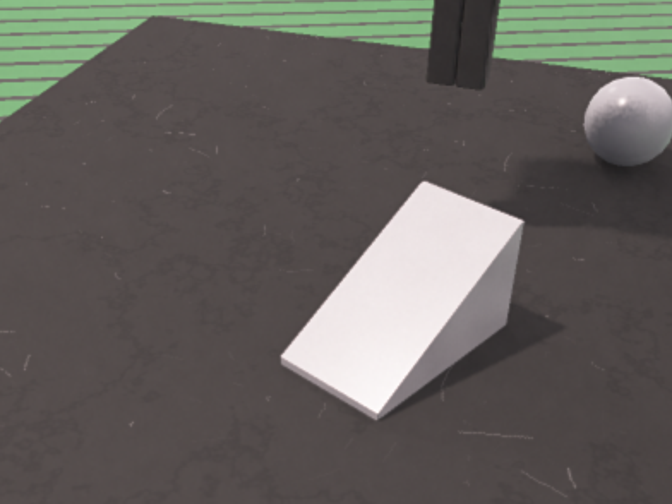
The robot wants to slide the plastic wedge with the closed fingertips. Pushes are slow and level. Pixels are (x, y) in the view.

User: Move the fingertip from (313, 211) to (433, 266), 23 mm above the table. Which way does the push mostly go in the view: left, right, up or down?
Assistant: right

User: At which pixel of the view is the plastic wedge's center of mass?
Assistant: (419, 296)

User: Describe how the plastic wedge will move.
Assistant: It slides, and turns clockwise by about 25° (seen from above).
